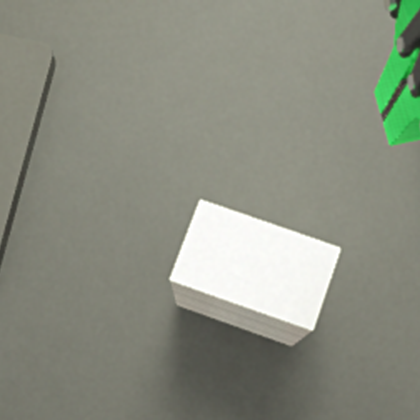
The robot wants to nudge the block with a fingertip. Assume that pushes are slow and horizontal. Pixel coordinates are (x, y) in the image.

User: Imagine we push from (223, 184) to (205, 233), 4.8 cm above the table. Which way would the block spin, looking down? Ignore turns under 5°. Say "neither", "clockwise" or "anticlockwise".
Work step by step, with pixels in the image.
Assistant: In the image, it goes mostly down.
The center of mass is at (250, 279). Projected to the push's height, it's at (252, 272).
The push's line passes left of the center of mass.
Pushing down, left of the center of mass, turns it counterclockwise.
Answer: anticlockwise
